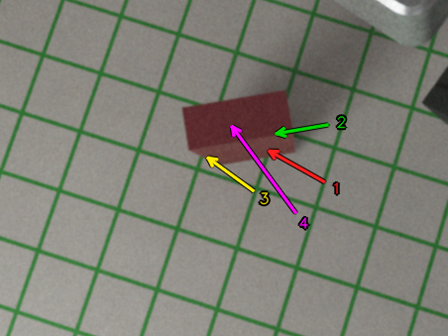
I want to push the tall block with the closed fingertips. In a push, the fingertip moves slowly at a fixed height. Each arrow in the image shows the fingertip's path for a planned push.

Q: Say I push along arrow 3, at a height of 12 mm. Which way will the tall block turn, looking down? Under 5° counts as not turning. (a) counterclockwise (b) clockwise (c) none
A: b
